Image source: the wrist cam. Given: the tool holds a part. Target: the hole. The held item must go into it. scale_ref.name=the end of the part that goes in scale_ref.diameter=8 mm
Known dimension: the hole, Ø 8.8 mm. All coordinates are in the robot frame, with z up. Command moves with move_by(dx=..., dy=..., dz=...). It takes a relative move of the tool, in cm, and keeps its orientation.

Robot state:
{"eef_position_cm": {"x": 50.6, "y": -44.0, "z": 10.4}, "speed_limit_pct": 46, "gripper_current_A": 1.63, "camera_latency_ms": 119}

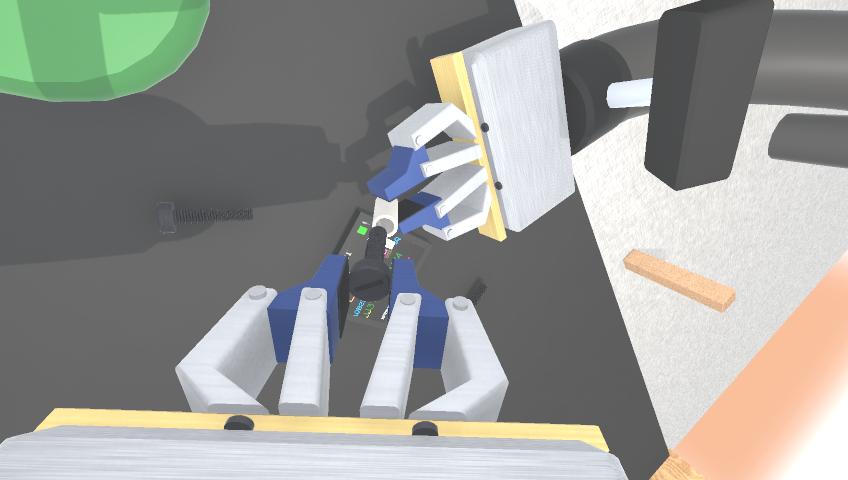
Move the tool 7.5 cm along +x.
move_by(dx=7.5, dy=0.0, dz=0.0)
